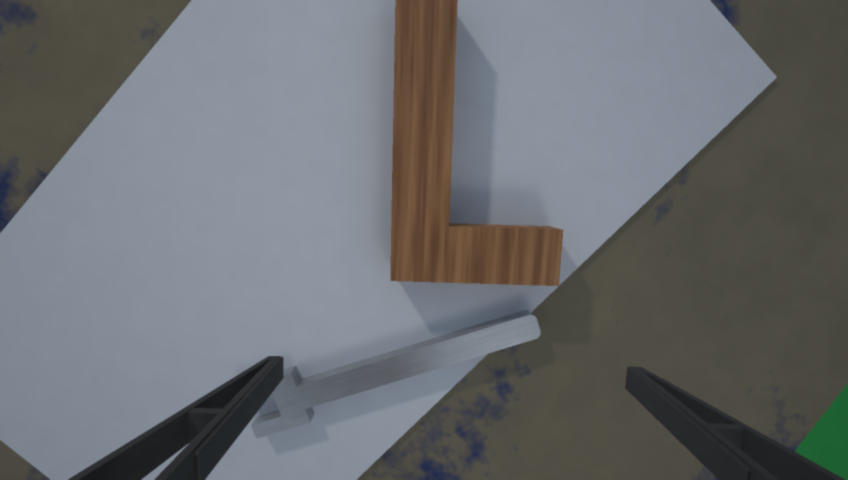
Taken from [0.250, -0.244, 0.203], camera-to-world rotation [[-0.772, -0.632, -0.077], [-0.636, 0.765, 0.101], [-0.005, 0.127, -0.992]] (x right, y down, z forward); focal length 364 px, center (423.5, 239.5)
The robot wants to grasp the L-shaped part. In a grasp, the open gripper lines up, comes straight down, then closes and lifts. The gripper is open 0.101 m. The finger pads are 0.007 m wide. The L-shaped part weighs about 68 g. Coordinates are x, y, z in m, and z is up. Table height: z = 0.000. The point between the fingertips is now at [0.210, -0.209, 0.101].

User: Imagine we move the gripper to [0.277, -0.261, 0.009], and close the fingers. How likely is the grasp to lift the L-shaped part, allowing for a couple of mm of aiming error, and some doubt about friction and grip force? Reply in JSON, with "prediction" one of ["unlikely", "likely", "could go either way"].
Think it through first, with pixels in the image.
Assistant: Open fingertips: [308, 131] and [504, 136]
Their height above the table: 0.009 m
Way in: clear.
The fingers overlap it by 0.010 m from their tips.
Width at the pads: 0.029 m
Once gripped, the pads press on it about 5° from head-on.
Weight: about 68 g
Center of mass: [446, 177], 0.025 m horizontally from the middle of where it's gripped
The pads can hold that.
Answer: {"prediction": "likely"}
